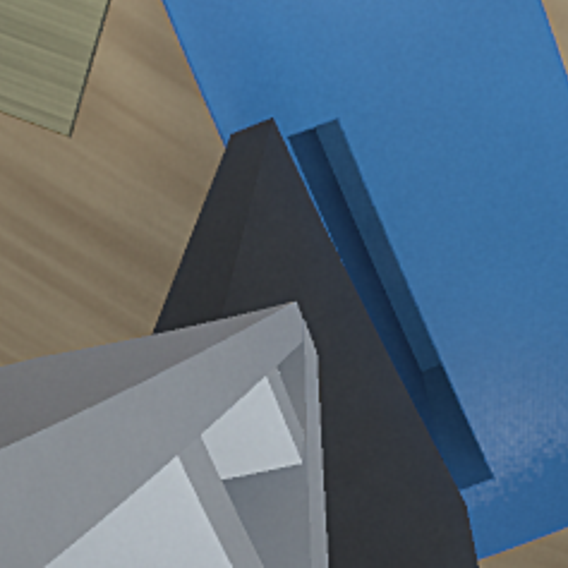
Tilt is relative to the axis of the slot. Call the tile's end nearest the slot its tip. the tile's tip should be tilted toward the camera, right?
yes
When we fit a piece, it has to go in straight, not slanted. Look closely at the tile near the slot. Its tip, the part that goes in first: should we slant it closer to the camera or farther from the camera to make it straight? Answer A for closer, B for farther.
A
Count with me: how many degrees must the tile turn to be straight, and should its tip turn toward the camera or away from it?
3.9 degrees, toward the camera.
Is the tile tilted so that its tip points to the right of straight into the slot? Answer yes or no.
yes
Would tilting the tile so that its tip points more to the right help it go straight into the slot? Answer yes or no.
no
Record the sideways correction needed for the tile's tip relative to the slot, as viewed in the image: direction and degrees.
Left, 2.3°
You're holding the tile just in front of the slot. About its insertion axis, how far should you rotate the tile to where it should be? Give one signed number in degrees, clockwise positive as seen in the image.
+2.3°
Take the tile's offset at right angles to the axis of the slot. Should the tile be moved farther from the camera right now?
Yes
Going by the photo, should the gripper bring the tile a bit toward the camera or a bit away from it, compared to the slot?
A bit away from the camera, 4.6 mm.
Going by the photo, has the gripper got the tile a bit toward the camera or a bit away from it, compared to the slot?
A bit toward the camera, 4.6 mm.
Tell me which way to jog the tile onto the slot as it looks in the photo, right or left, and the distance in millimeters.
Right, 6.1 millimeters
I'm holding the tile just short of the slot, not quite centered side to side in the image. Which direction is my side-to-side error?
Leftward.
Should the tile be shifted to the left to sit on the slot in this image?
No
